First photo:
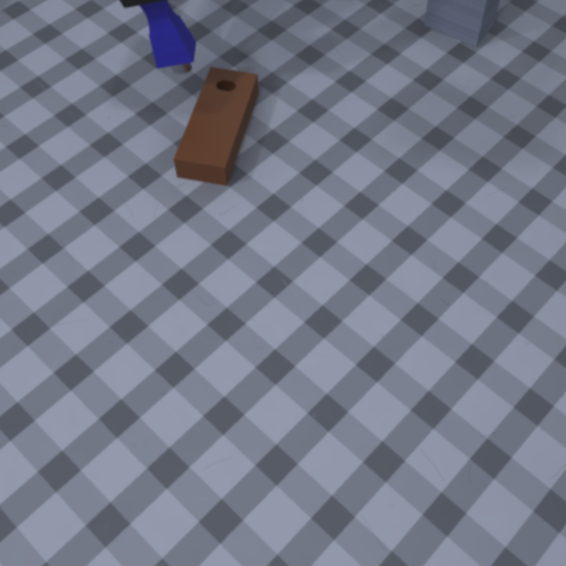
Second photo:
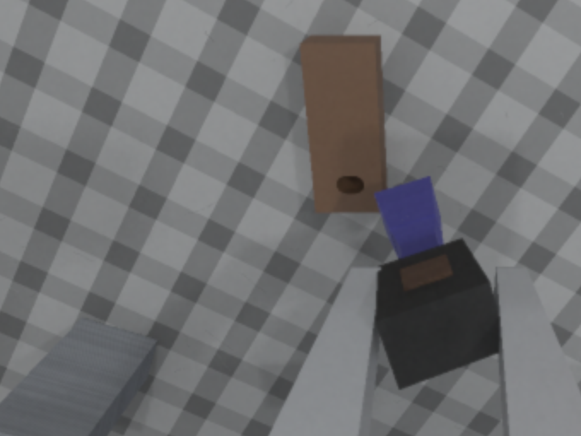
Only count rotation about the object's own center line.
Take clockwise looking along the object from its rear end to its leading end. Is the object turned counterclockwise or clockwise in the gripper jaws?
counterclockwise
